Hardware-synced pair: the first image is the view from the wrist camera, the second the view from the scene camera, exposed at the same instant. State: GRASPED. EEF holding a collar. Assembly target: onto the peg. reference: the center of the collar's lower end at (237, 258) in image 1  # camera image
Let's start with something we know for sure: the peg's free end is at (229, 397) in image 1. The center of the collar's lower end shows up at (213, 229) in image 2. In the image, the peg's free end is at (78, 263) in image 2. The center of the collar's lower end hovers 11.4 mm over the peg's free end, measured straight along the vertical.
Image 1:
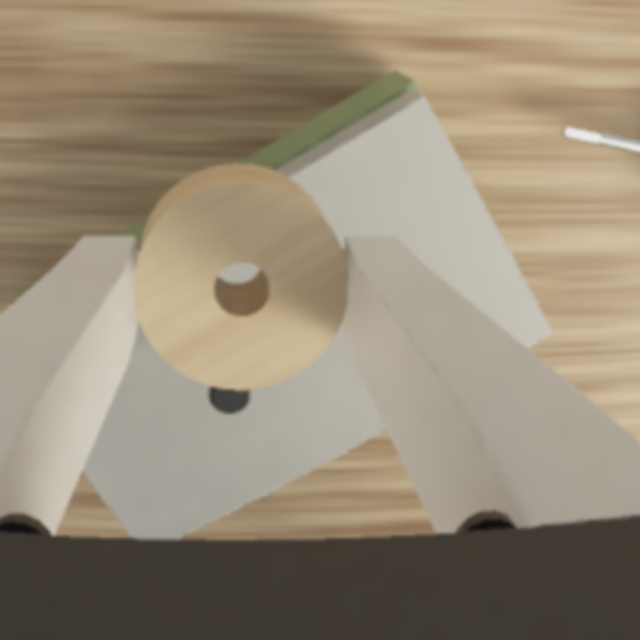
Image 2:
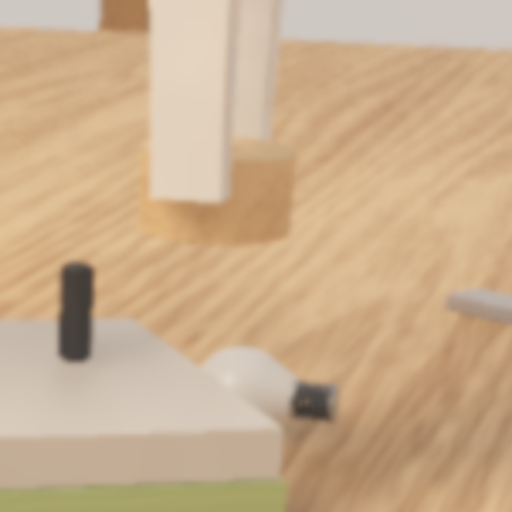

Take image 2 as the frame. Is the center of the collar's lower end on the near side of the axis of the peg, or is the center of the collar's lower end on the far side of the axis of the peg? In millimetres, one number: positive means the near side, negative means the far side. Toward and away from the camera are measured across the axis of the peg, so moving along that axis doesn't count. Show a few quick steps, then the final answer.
Image 2: leading end at (213, 229), peg at (78, 263)
Image 1: leading end at (237, 258), peg at (229, 397)
Let g be the gap along the axis, d the offset away from image 2's camera, and s the offset to the right in image 2
s ≈ 32.4 mm
In image 2 it looks 9.3 mm out along the axis: 0.98 g + 0.18 d - 0.01 s = 9.3
In image 1 it looks 1.4 mm across the axis (right is positive): -0.97 d - 0.23 s = 1.4
Solving: g = 11.5 mm, d = -9.1 mm
Answer: 9.1
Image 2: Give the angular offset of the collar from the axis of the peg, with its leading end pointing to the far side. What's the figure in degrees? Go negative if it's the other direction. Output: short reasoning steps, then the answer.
If it were straight, the collar would be seen about 80° from end-on
It's seen about 78° from end-on
Its rear end leans 80 - 78 = 2° to the near side, so its leading end points to the far side
Answer: 2
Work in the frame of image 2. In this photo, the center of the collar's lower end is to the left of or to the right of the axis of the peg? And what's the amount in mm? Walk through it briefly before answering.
Leading end at (213, 229), peg at (78, 263)
Gap along the axis ≈ 11.4 mm
Pushed straight on, it lands at (210, 276)
Its miss has a component of 133.0 px right
Scale that way ≈ 4.1 px/mm
Offset = 133.0 / 4.1 = 32.4 mm
Answer: 32.4 mm right
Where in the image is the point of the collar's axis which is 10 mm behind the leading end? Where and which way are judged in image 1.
(239, 273)
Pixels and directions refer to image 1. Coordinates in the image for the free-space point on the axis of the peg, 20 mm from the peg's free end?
(229, 440)
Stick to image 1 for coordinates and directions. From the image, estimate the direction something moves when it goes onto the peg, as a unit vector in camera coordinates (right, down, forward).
[0.00, -0.14, 0.99]
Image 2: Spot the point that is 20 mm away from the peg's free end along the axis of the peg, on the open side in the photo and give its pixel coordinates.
(81, 184)
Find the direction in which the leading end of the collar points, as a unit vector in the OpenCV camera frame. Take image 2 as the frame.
[-0.01, 0.95, 0.30]
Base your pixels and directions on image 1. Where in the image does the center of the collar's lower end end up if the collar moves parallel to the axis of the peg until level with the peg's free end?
(236, 243)
